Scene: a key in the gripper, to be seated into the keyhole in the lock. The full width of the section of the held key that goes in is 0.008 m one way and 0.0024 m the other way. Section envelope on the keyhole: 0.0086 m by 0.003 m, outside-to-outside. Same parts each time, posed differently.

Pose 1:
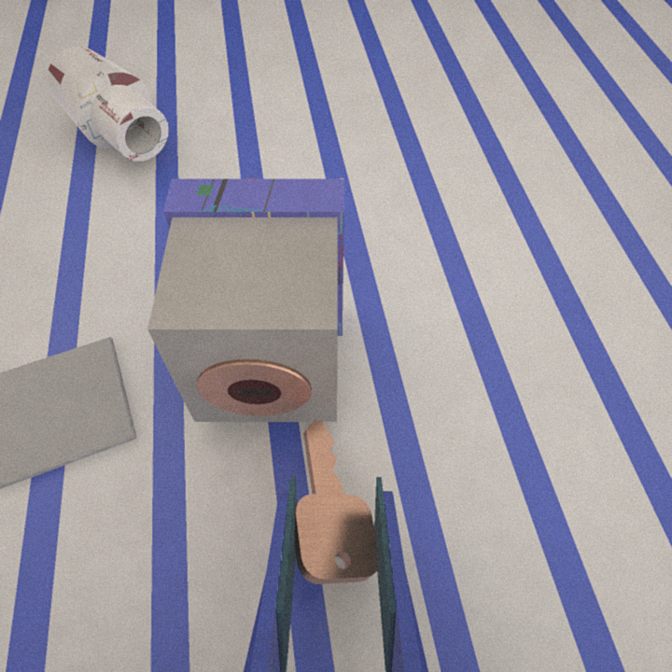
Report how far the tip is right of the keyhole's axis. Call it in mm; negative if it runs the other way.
17.1

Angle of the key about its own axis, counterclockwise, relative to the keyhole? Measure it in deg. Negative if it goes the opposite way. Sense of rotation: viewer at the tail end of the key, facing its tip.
-23

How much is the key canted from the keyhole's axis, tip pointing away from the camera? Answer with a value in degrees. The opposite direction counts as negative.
7

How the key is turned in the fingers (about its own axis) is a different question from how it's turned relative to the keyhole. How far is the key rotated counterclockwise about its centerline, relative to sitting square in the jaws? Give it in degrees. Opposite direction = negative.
-22

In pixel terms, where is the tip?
(316, 422)

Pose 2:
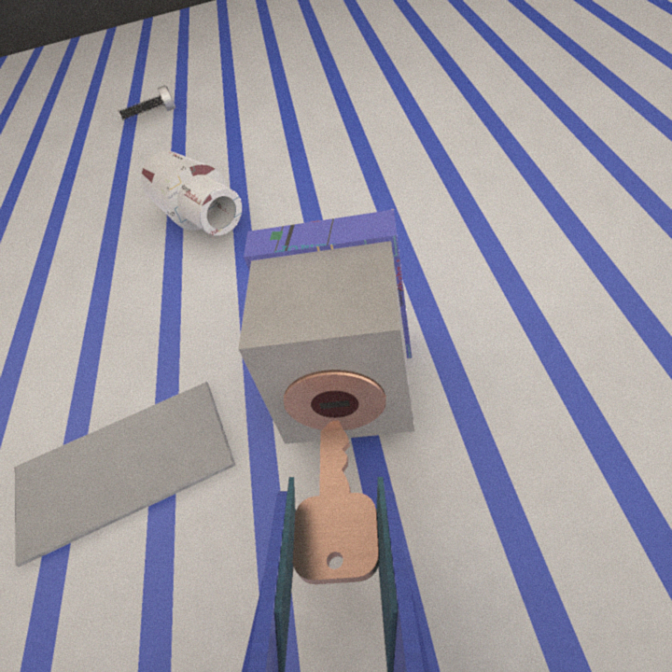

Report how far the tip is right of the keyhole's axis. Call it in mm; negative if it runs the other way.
0.2

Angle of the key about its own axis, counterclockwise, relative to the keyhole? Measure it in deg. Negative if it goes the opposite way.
0

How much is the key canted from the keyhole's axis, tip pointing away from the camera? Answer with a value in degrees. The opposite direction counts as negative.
0

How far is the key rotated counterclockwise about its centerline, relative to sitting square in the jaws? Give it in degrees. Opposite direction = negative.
10

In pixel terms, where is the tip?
(335, 423)

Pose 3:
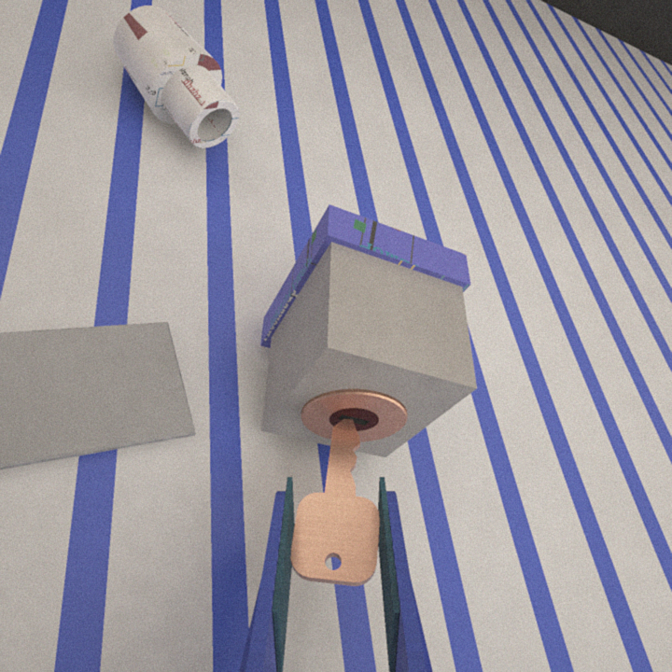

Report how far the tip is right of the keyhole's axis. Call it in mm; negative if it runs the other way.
-1.6

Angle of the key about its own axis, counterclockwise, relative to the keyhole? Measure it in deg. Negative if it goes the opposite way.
24

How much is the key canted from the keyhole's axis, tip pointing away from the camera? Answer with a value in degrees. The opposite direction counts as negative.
2

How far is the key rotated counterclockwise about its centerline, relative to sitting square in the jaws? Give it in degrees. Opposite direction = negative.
0

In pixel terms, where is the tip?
(348, 421)
